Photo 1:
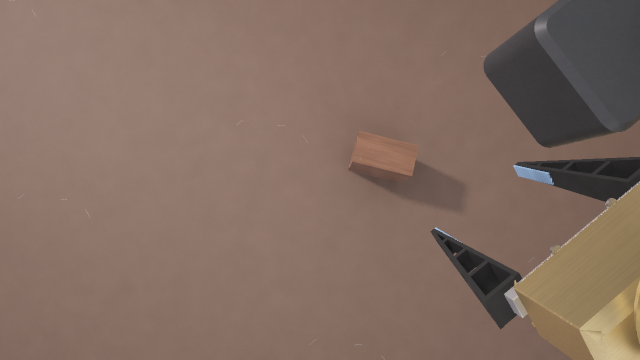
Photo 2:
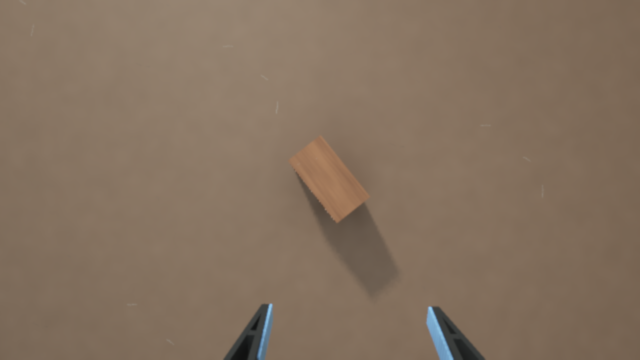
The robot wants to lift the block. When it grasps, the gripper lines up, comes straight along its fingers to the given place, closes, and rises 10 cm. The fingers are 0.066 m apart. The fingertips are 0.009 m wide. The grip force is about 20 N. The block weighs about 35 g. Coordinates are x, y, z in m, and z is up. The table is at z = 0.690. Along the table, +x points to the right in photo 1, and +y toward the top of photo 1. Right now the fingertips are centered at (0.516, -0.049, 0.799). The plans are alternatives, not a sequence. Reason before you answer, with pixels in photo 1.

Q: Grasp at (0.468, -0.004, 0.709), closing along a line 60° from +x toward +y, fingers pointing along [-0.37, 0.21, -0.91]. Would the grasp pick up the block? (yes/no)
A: Open fingertips: (362, 192) and (397, 130)
Their height above the table: 0.019 m
Way in: clear.
The fingers overlap it by 0.028 m from their tips.
Width at the pads: 0.030 m
Once gripped, the pads press on it about 5° from head-on.
Weight: about 35 g
Center of mass: (381, 158)
The pads can hold that.
Answer: yes

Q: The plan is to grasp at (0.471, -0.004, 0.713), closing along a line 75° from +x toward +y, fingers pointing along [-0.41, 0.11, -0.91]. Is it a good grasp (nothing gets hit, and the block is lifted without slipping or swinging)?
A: Open fingertips: (375, 195) and (393, 125)
Their height above the table: 0.023 m
Way in: clear.
The fingers overlap it by 0.023 m from their tips.
Width at the pads: 0.026 m
Once gripped, the pads press on it head-on.
Weight: about 35 g
Center of mass: (381, 158)
The pads can hold that.
Answer: Yes

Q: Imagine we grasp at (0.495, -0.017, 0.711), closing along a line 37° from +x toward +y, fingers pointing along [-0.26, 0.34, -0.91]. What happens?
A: Open fingertips: (382, 196) and (439, 152)
Their height above the table: 0.021 m
Way in: clear.
The fingers overlap it by 0.011 m from their tips.
They meet a corner or a slope.
That's too steep for friction to hold.
Answer: It slips out as the fingers close.

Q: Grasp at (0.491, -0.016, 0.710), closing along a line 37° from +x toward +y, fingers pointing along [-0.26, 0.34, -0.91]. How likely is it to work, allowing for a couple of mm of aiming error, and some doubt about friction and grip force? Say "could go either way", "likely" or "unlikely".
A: Open fingertips: (377, 195) and (434, 151)
Their height above the table: 0.020 m
Way in: clear.
The fingers overlap it by 0.020 m from their tips.
They meet a corner or a slope.
That's too steep for friction to hold.
Answer: unlikely

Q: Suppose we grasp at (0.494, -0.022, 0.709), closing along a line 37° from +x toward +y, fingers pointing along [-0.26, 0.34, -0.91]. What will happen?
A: Open fingertips: (380, 203) and (437, 159)
Their height above the table: 0.019 m
Way in: clear.
The fingers overlap it by 0.001 m from their tips.
They only catch its edge, so the first finger pushes it aside.
Answer: A finger catches its edge, and pushes it aside.

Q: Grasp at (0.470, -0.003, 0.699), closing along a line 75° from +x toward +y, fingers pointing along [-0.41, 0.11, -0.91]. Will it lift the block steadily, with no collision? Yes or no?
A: Open fingertips: (371, 195) and (388, 128)
Their height above the table: 0.009 m
Way in: clear.
The fingers overlap it by 0.038 m from their tips.
Width at the pads: 0.026 m
Once gripped, the pads press on it head-on.
Weight: about 35 g
Center of mass: (381, 158)
The pads can hold that.
Answer: Yes

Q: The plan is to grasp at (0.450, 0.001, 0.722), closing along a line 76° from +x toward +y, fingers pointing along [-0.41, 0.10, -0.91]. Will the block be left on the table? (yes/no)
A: Open fingertips: (353, 188) and (370, 116)
Their height above the table: 0.032 m
Way in: clear.
The fingers overlap it by 0.013 m from their tips.
Width at the pads: 0.026 m
Once gripped, the pads press on it head-on.
Weight: about 35 g
Center of mass: (381, 158)
The pads can hold that.
Answer: no

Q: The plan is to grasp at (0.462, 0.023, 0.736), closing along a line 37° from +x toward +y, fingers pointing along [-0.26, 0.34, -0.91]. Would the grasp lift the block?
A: Open fingertips: (346, 145) and (407, 99)
Their height above the table: 0.046 m
Way in: clear.
Between the pads: nothing. They close 0.002 m short of it.
Answer: No.
